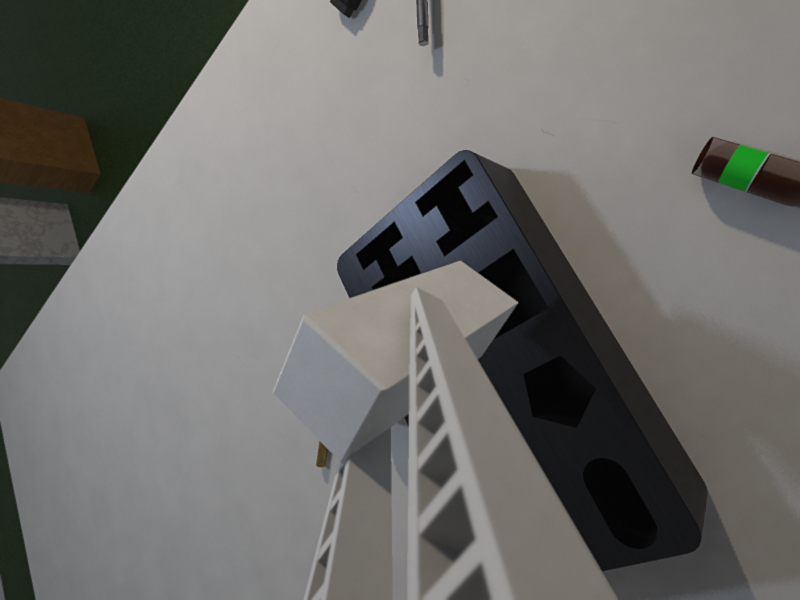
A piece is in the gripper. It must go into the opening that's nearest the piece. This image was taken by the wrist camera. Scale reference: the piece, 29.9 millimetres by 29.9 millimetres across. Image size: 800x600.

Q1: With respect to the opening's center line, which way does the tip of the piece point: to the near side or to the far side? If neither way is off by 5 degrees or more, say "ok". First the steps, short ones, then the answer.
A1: Tip at [472, 308]
50 mm back along its center line: [411, 342]
If it were straight, that would be at [405, 316]
The difference has a component of 2.1 px to the near side
At about 2.38 px/mm, that's 2.1 / 2.38 = 0.9 mm
Its rear end leans asin(0.9 / 50) = 1° that way, so its tip points to the far side
Answer: ok
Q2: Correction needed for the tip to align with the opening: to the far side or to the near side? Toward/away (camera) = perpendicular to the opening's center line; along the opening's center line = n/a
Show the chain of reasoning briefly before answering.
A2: Tip at [472, 308], opening at [502, 295]
Gap along the axis ≈ 37.1 mm
Pushed straight in, it lands at [506, 303]
Its miss has a component of 3.2 px to the near side
Scale that way ≈ 1.9 px/mm
Offset = 3.2 / 1.9 = 1.7 mm
Answer: Far side
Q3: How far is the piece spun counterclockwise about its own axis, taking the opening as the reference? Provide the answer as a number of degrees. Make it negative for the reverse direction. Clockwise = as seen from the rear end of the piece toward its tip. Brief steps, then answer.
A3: Across its tip, its midline runs from [447, 289] to [498, 328]
Matched to the opening, that would run from [454, 280] to [490, 336]
So it's rolled about 23° counterclockwise
Answer: 23
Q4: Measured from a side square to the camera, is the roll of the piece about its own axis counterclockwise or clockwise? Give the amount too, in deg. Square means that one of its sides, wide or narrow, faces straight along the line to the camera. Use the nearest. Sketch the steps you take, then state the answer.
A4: Across its tip, its midline runs from [447, 289] to [498, 328]
Square to the camera, that would run from [456, 280] to [488, 336]
So it's rolled about 26° counterclockwise
Answer: Counterclockwise, 26 degrees
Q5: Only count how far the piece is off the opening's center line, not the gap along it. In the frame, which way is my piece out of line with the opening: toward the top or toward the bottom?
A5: bottom
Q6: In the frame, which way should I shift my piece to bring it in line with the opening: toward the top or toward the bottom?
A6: top
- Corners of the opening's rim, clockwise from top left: [461, 283], [513, 248], [548, 308], [491, 340]
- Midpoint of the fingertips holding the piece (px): [399, 339]
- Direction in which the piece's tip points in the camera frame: [0.54, -0.22, 0.81]
